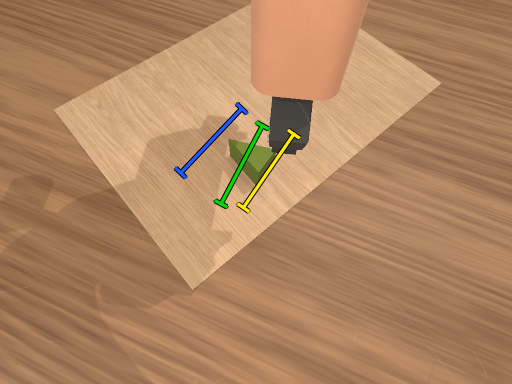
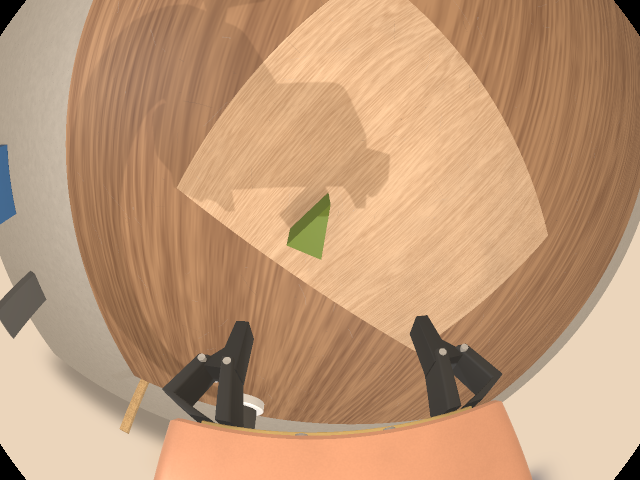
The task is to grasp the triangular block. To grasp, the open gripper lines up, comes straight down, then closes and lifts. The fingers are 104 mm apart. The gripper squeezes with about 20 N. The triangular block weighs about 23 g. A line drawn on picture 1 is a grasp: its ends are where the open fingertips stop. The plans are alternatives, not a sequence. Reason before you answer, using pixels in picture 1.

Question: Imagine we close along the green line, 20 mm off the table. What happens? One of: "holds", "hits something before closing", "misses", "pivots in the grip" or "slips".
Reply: Open fingertips: [221, 203] and [262, 125]
Way in: clear.
The fingers overlap it by 13 mm from their tips.
Width at the pads: 20 mm
Once gripped, the pads press on it about 20° from head-on.
Weight: about 23 g
Center of mass: [254, 161], 9 mm horizontally from the middle of where it's gripped
The pads can hold that.
Answer: holds

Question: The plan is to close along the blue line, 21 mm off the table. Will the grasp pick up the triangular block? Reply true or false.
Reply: Open fingertips: [180, 172] and [241, 108]
Way in: clear.
Between the pads: nothing. They close 10 mm to the side of it.
Answer: false
